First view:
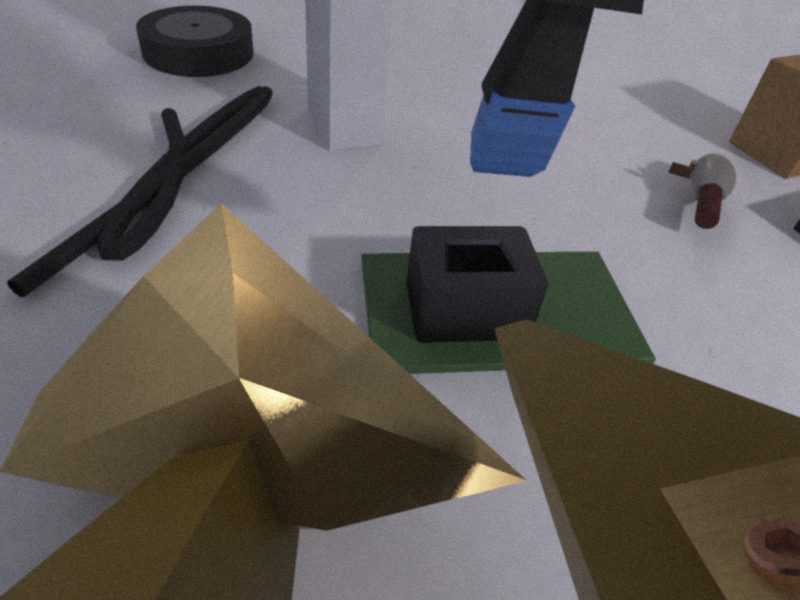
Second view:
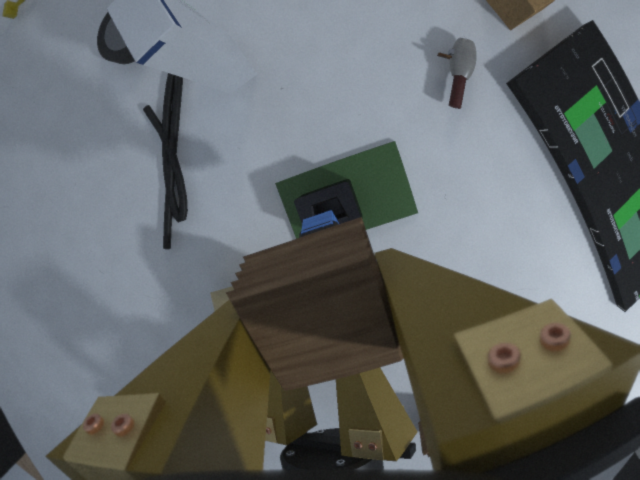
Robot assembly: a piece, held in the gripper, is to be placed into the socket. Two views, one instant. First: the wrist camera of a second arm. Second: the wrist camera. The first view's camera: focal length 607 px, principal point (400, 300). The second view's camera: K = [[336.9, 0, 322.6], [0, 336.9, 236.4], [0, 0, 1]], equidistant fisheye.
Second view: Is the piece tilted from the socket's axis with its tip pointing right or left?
Left
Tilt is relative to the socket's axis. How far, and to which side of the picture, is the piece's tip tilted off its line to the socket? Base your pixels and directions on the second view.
7° to the left
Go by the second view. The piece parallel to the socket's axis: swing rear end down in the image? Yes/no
No
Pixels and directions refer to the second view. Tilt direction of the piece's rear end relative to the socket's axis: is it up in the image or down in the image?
Down
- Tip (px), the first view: (499, 162)
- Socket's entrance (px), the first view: (478, 255)
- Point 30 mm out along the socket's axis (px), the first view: (501, 152)
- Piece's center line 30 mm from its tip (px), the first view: (547, 38)
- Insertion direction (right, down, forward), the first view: [-0.08, 0.72, 0.69]
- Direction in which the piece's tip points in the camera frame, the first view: [-0.17, 0.59, 0.79]
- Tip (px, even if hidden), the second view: (321, 223)
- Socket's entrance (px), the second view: (327, 212)
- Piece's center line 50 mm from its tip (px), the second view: (321, 275)
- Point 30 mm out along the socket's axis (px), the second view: (320, 224)
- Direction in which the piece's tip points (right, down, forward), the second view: [0.00, -0.38, 0.93]
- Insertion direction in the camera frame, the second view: [0.12, -0.25, 0.96]
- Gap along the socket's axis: 27.5 mm
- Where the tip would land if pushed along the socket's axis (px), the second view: (327, 212)
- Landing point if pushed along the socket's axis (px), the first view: (478, 255)
